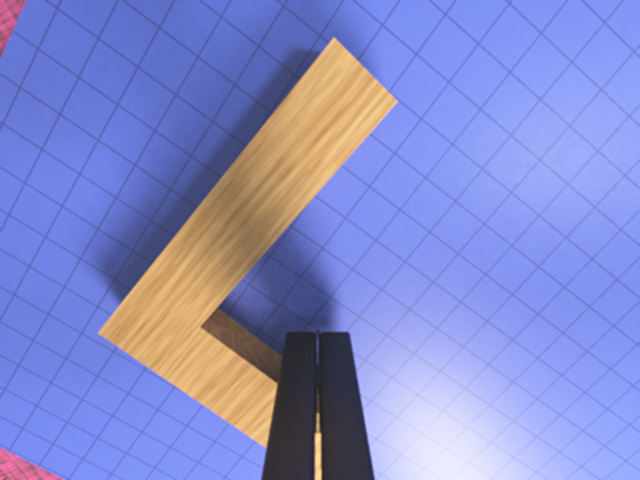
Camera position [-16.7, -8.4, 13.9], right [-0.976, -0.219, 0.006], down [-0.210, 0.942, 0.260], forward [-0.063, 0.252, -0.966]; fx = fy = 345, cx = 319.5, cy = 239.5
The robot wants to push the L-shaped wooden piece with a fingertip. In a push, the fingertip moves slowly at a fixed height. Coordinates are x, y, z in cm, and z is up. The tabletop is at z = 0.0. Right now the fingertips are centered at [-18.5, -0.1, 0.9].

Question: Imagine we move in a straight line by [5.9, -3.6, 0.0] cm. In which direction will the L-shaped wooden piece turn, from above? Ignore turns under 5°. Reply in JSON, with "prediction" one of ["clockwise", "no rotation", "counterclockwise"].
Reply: {"prediction": "no rotation"}

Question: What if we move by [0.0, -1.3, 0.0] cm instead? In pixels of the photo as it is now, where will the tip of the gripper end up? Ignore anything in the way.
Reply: [324, 326]
